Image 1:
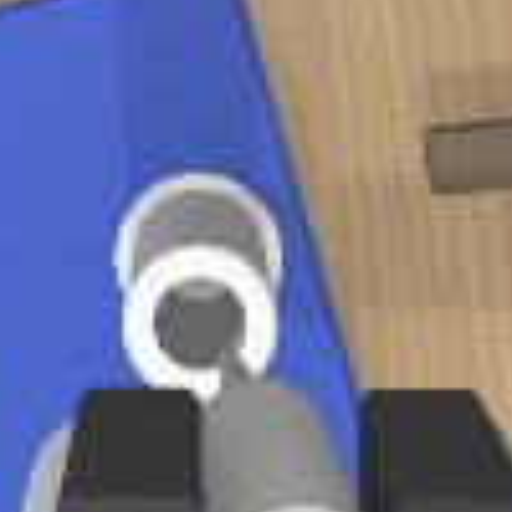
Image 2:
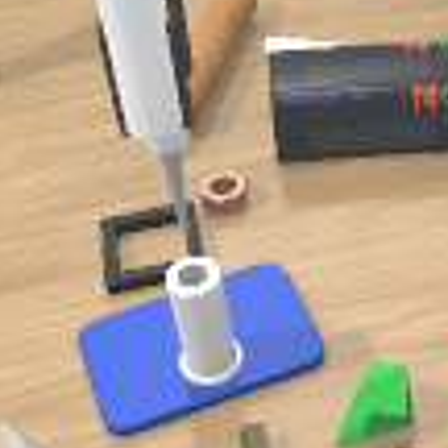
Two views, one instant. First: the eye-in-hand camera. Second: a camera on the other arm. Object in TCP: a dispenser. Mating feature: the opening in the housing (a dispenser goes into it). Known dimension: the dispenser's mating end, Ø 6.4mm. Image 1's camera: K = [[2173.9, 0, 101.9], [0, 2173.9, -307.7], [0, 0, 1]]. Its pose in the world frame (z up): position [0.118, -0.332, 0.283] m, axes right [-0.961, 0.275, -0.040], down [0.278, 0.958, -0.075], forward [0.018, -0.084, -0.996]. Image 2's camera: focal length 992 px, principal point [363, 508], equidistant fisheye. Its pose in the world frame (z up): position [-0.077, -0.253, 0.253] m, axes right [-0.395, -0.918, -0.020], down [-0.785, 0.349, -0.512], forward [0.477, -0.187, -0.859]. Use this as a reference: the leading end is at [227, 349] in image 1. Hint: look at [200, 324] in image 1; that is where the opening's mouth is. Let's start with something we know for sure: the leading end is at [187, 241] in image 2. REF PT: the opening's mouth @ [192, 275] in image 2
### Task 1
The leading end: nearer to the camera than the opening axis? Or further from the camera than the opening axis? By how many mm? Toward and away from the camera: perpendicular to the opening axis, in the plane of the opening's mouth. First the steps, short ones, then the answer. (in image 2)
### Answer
Leading end at [187, 241], opening at [192, 275]
Gap along the axis ≈ 16.1 mm
Pushed straight in, it lands at [195, 281]
Its miss has a component of 6.5 px nearer to the camera
Scale that way ≈ 2.38 px/mm
Offset = 6.5 / 2.38 = 2.7 mm
So: Nearer, 2.7 mm
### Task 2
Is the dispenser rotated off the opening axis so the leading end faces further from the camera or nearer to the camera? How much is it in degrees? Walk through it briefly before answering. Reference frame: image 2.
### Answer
If it were straight, the dispenser would be seen about 47° from end-on
It's seen about 45° from end-on
Its back end leans 47 - 45 = 2° nearer to the camera, so its leading end points further from the camera
So: Further, 2°
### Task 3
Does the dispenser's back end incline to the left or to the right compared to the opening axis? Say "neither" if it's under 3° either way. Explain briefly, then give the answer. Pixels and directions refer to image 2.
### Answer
Leading end at [187, 241]
30 mm back along its center line: [172, 163]
If it were straight, that would be at [170, 159]
The difference has a component of 1.1 px to the right
At about 3.88 px/mm, that's 1.1 / 3.88 = 0.3 mm
Its back end leans asin(0.3 / 30) = 1° that way, so its leading end points to the left
So: neither
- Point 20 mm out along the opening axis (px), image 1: [200, 367]
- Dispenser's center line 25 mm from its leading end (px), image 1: [245, 409]
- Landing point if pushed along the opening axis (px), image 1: [224, 315]
